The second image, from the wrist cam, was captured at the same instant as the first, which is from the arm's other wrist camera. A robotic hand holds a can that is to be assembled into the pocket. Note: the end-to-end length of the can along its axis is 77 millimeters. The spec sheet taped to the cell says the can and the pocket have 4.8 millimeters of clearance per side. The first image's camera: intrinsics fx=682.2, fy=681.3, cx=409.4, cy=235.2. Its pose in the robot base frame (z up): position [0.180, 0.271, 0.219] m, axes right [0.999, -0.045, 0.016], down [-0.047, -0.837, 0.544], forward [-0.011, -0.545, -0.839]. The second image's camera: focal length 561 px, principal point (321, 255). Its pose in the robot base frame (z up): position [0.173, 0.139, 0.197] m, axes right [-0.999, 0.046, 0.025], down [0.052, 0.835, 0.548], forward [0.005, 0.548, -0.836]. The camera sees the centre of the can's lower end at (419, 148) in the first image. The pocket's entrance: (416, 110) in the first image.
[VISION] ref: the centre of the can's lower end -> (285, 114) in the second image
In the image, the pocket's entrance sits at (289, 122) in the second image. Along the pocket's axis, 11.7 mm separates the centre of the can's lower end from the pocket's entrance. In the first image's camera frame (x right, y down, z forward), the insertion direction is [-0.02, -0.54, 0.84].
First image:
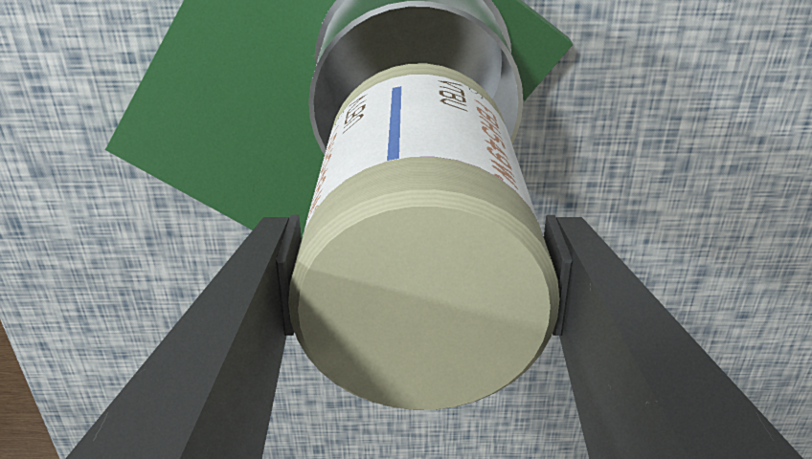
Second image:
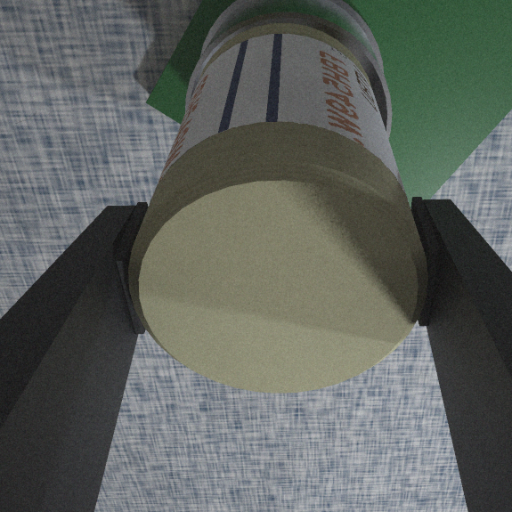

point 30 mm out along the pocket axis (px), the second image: (286, 164)
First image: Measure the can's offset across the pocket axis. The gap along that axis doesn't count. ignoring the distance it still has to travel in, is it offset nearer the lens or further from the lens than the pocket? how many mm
further from the lens, 6 mm
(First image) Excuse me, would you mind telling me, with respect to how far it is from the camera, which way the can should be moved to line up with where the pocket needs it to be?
Nearer the camera
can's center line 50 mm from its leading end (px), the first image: (421, 241)
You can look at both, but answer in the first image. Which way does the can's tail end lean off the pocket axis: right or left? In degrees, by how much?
left, 0.7 degrees
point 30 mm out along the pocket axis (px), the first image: (419, 157)
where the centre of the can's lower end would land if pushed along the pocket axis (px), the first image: (417, 131)
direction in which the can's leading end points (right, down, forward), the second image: [-0.04, -0.59, 0.80]
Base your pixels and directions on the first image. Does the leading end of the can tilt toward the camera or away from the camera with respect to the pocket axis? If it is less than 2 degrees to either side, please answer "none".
away
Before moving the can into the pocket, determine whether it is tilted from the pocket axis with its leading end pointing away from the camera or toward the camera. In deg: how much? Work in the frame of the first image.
away, 3.2 degrees
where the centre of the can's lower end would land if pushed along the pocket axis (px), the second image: (286, 100)
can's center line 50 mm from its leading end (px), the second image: (282, 213)
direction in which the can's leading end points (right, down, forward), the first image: [0.00, -0.50, 0.87]
